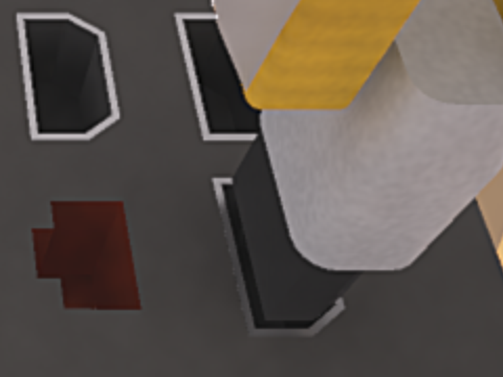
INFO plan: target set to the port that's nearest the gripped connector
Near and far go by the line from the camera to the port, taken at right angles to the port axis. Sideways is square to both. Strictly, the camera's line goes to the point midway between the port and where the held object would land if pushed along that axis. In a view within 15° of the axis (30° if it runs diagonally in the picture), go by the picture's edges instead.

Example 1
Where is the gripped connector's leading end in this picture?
(285, 248)
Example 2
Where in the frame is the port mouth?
(279, 253)
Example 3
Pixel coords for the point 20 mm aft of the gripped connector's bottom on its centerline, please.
(381, 117)
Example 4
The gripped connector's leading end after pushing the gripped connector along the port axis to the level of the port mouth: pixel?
(280, 256)
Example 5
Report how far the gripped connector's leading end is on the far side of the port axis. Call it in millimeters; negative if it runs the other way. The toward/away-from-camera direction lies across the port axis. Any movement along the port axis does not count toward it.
-0.2
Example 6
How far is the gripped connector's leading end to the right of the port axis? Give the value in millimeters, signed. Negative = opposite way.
0.2
